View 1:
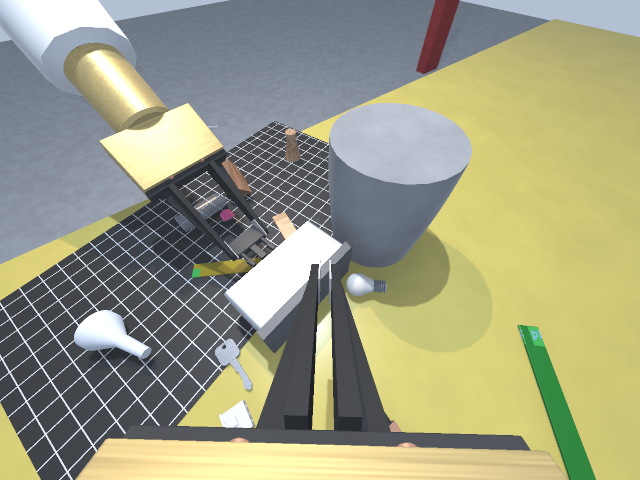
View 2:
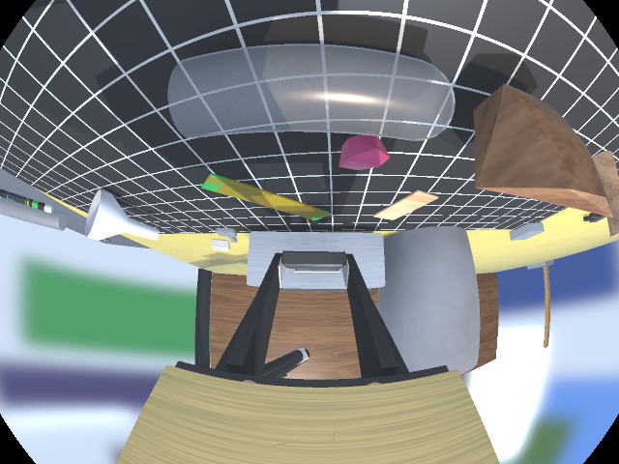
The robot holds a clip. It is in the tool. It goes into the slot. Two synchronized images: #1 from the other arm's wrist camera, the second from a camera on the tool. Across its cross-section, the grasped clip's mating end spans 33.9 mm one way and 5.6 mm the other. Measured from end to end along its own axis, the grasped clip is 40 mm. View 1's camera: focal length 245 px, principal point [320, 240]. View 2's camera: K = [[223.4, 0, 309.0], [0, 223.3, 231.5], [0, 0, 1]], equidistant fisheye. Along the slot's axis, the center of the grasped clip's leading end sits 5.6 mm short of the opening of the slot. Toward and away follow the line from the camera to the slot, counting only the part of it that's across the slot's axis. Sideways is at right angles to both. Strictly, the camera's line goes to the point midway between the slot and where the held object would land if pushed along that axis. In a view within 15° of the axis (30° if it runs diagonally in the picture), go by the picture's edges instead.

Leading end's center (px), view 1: [265, 257]
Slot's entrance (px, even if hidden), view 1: [270, 258]
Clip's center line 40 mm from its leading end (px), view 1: [241, 237]
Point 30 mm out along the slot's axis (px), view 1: [252, 243]
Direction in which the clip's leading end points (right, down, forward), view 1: [0.75, 0.55, -0.37]
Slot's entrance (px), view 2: [317, 266]
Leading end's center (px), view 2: [313, 265]
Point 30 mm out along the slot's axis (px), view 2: [318, 261]
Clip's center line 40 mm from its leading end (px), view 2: [314, 258]
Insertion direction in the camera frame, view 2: [0.02, 0.27, 0.96]
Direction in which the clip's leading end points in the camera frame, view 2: [0.01, 0.26, 0.97]
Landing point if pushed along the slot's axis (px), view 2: [313, 266]
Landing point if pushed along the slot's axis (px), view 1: [268, 260]
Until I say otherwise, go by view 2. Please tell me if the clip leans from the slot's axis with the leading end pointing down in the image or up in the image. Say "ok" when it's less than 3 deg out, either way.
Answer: ok
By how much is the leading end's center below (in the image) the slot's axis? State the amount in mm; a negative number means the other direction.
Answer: -0.2
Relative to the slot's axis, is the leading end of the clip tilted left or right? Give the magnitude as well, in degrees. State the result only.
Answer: 0 deg
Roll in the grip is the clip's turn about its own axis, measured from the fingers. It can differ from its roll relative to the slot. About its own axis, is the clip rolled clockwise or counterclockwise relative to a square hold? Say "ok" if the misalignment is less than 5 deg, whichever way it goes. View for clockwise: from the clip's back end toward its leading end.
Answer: ok
